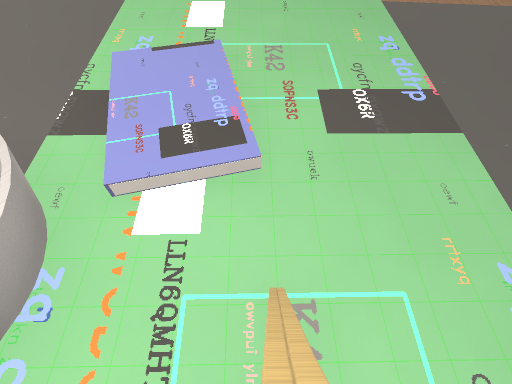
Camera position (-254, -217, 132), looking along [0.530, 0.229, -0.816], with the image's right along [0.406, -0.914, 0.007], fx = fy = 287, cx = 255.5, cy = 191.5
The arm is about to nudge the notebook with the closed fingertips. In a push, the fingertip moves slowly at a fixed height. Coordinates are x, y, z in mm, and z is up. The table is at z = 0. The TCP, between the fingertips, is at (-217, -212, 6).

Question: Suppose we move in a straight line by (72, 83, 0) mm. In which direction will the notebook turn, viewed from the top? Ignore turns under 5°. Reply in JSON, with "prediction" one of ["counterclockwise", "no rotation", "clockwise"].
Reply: {"prediction": "no rotation"}

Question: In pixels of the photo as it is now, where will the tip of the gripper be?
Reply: (195, 131)

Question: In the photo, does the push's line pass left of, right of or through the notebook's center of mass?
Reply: Through it
